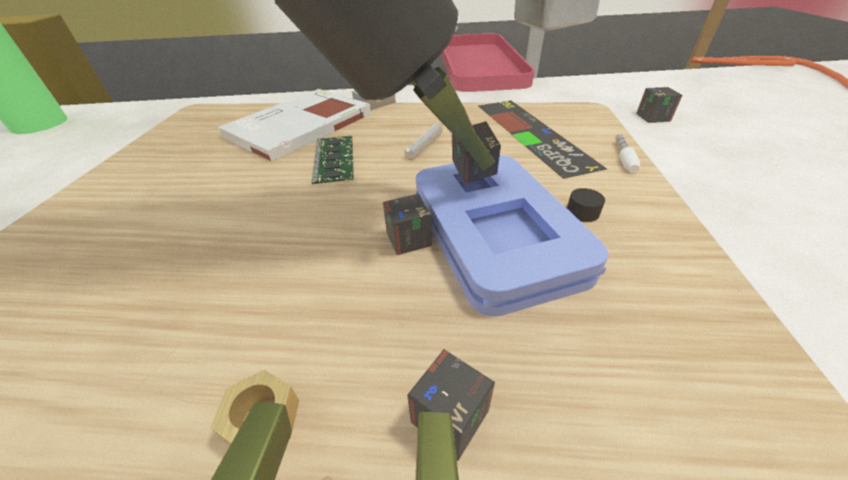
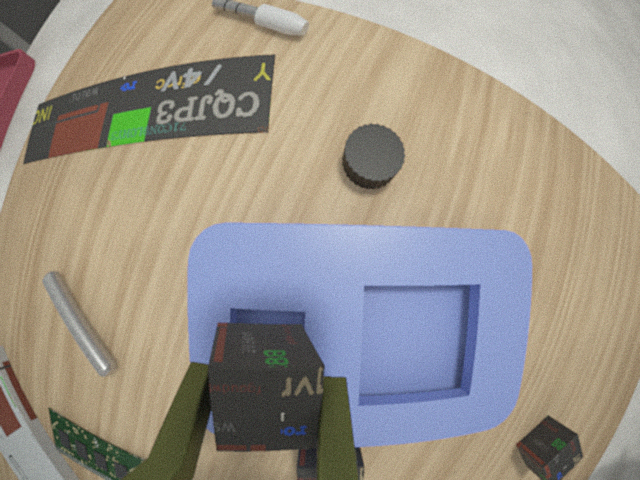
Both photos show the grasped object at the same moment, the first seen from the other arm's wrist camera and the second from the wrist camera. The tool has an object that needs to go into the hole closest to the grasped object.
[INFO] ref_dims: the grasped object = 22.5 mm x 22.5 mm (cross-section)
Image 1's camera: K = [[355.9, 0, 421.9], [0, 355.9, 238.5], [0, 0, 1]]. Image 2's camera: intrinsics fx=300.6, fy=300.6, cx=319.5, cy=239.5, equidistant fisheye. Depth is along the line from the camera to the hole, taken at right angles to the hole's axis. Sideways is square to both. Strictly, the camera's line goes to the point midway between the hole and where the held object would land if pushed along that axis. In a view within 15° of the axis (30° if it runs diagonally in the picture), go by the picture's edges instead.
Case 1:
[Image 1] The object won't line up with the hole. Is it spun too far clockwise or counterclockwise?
It's spun 2° too far clockwise.
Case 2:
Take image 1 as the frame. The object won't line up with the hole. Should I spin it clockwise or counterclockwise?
Spin it 2° counterclockwise.
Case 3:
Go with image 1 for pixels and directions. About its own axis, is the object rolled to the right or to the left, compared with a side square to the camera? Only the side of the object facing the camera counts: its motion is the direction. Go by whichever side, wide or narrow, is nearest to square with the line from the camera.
Right
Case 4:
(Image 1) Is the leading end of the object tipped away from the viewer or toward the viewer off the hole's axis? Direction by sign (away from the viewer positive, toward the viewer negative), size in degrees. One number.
16
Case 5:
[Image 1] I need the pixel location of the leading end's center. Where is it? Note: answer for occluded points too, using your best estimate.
(474, 167)
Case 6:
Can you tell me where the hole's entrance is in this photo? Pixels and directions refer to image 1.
(475, 180)
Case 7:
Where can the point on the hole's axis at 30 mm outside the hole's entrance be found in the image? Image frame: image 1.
(478, 137)
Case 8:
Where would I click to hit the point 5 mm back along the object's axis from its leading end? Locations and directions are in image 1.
(474, 162)
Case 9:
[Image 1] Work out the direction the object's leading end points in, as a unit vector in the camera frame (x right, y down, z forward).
[0.09, 0.53, 0.84]
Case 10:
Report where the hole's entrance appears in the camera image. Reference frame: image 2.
(266, 346)
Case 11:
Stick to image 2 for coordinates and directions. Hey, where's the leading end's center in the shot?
(259, 360)
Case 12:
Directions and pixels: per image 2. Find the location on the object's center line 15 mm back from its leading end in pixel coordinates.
(263, 388)
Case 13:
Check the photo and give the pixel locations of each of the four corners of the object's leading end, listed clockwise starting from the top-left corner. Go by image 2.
(219, 323), (299, 325), (295, 391), (222, 391)
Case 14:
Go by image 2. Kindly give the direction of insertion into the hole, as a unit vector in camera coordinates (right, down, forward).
[0.00, 0.07, 1.00]
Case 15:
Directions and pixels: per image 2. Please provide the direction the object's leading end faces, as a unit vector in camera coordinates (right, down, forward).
[-0.24, -0.07, 0.97]
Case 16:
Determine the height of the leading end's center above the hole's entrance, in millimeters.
9.4 mm
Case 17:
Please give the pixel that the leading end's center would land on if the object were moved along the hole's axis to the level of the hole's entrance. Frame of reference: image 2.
(265, 350)
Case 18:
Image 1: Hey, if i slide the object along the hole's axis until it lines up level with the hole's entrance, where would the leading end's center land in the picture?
(473, 180)
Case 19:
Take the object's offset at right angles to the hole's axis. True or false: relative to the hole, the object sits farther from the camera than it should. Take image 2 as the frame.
True
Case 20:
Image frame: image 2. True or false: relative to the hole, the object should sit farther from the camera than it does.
False
